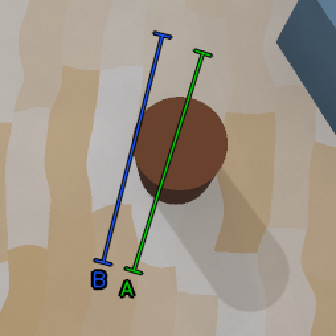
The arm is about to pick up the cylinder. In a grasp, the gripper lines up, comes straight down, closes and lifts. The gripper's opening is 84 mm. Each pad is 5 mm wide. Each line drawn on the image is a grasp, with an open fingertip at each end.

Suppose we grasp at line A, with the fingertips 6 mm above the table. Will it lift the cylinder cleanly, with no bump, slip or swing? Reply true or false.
true
